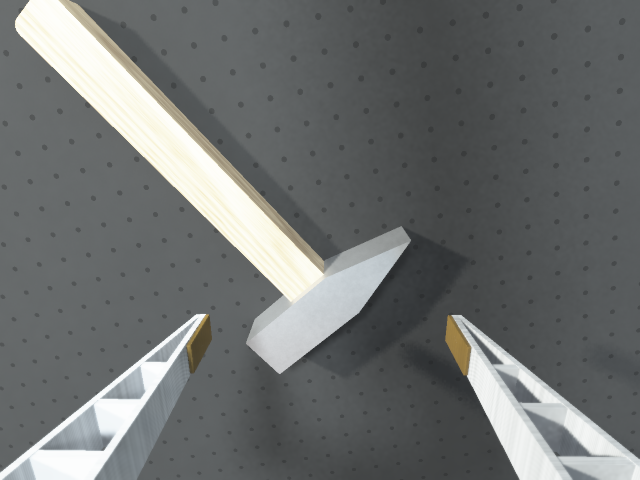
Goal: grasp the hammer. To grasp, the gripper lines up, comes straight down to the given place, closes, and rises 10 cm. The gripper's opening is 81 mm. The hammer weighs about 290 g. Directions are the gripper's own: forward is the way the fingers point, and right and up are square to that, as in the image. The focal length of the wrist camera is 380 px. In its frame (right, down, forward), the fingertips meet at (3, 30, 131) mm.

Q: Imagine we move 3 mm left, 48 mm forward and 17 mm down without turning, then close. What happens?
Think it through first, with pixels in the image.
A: Open fingertips: (237, 305) and (407, 306)
Their height above the table: 9 mm
Way in: clear.
The fingers overlap it by 13 mm from their tips.
Width at the pads: 38 mm
Once gripped, the pads press on it about 30° from head-on.
Weight: about 290 g
Center of mass: (306, 289), 10 mm horizontally from the middle of where it's gripped
The pads can hold that.
Answer: It's held firmly, and lifts cleanly.
